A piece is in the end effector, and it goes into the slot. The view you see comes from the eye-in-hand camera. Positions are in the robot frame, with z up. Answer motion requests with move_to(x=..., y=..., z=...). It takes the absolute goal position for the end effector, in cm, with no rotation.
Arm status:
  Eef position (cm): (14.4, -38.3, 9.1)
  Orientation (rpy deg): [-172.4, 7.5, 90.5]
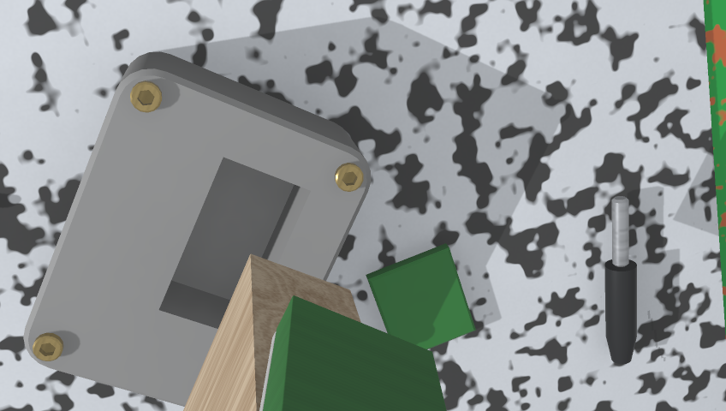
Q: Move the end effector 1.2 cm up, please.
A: move_to(x=14.4, y=-38.3, z=10.3)
